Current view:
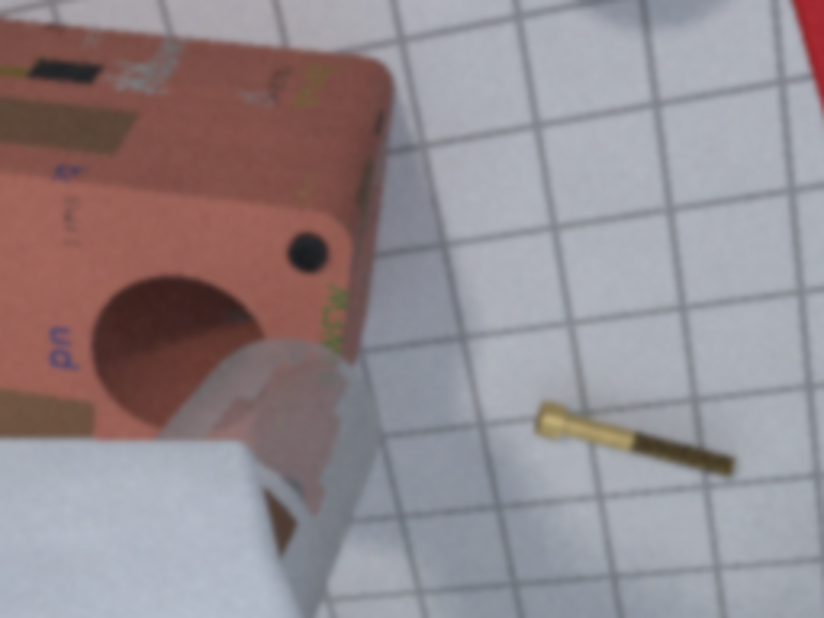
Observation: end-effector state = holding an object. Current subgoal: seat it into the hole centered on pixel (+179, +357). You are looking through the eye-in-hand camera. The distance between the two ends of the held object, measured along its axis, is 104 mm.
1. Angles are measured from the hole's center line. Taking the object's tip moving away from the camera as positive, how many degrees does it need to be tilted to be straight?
-17°
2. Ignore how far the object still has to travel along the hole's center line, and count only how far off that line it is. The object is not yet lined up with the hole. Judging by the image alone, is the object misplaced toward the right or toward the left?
Toward the right
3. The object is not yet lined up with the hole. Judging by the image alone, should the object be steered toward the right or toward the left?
Toward the left
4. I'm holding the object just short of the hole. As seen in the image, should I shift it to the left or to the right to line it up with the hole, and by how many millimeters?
To the left, 16.3 mm
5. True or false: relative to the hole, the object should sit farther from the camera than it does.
True
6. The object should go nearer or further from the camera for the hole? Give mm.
Further, 5.5 mm.
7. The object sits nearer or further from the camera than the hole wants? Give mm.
Nearer, 5.5 mm.
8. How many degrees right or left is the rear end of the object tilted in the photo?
6° left.
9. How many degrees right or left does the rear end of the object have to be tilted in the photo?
6° right.
